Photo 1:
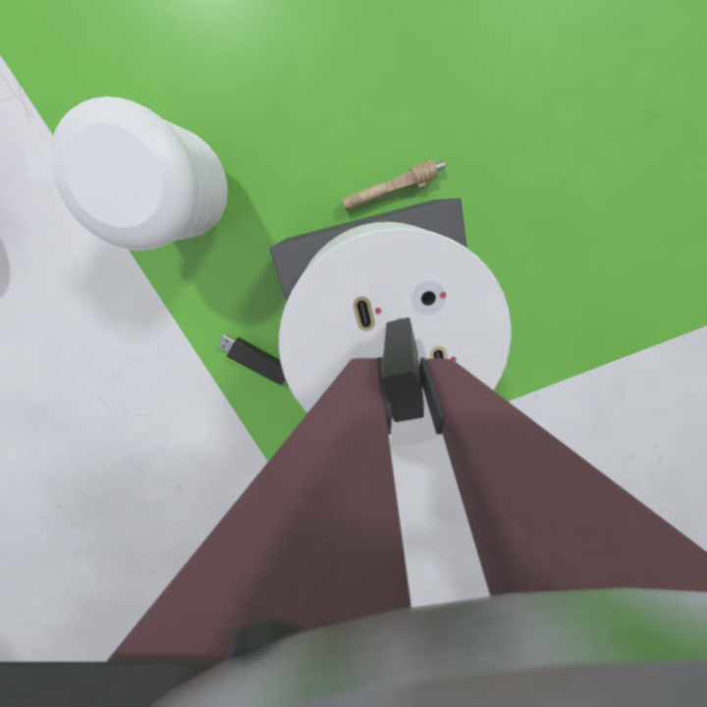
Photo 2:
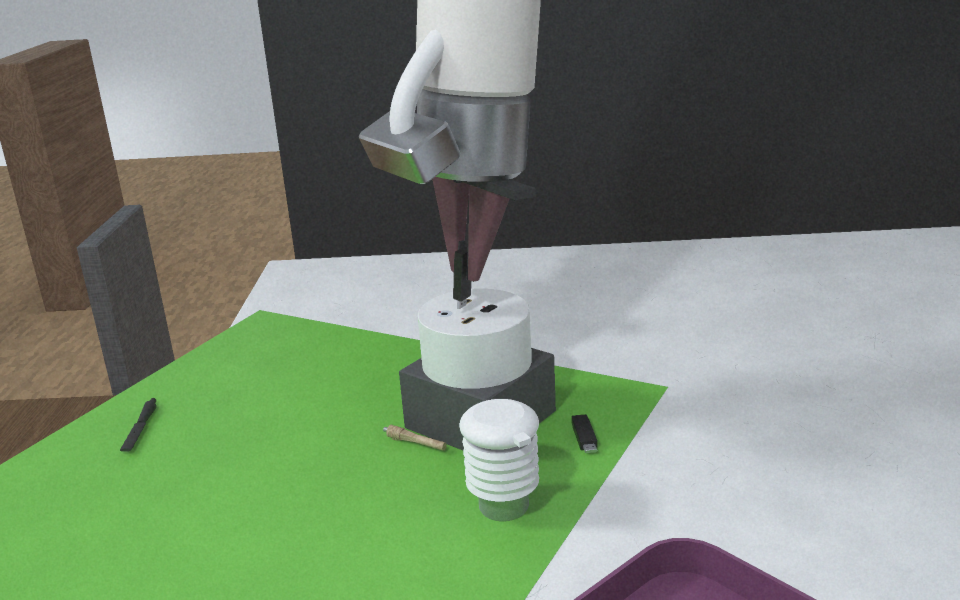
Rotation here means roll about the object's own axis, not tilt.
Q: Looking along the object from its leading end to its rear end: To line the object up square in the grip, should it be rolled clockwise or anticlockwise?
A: anticlockwise

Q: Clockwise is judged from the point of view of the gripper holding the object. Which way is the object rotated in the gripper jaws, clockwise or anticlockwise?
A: anticlockwise

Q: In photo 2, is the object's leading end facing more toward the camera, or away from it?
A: away

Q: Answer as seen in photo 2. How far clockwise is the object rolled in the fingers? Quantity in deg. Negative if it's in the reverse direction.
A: -16.2
